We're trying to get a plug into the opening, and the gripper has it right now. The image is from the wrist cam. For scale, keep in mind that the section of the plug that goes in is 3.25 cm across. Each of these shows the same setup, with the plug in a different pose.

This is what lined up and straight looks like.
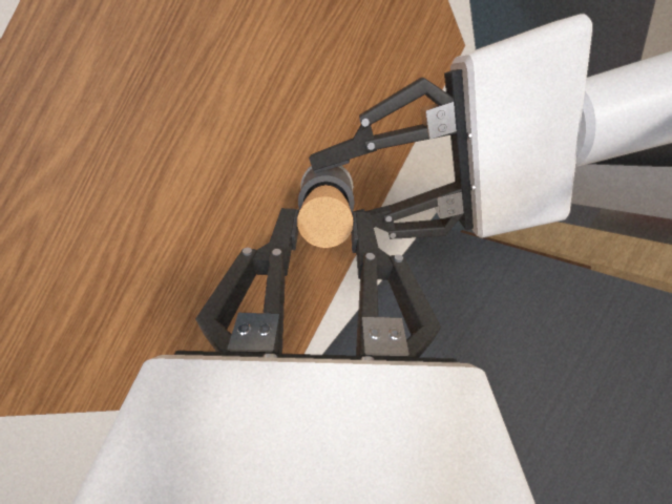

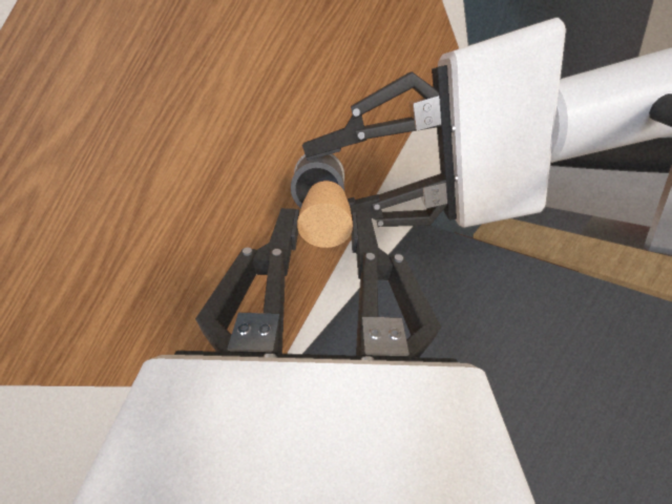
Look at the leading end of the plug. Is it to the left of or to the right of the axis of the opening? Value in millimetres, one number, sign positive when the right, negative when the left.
7.2
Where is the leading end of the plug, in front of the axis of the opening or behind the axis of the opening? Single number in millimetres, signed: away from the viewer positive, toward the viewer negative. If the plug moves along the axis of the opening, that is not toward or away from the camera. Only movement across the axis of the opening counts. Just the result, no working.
0.5
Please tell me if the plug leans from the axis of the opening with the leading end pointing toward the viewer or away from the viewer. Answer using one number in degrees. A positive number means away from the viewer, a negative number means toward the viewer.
-12
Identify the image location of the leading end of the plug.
(326, 198)
